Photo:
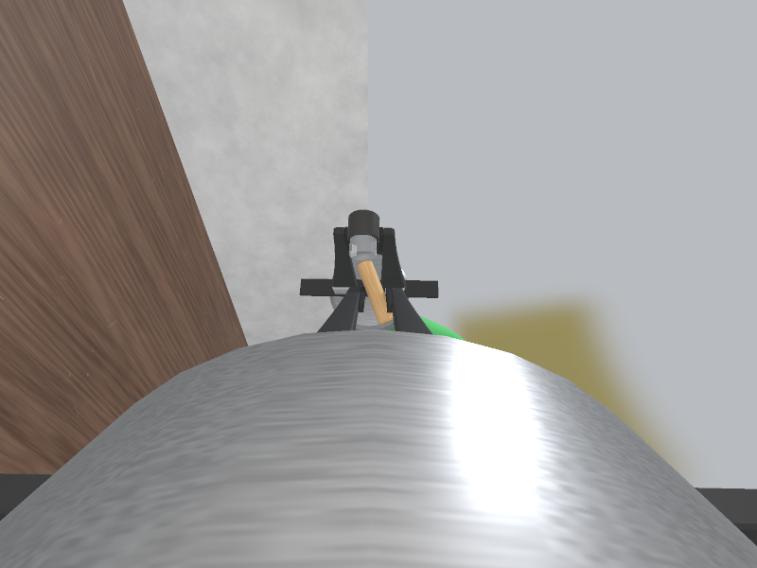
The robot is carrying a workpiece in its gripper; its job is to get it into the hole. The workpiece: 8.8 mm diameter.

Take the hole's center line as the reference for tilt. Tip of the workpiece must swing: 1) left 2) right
2

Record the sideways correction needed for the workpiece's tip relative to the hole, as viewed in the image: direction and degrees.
Right, 21°
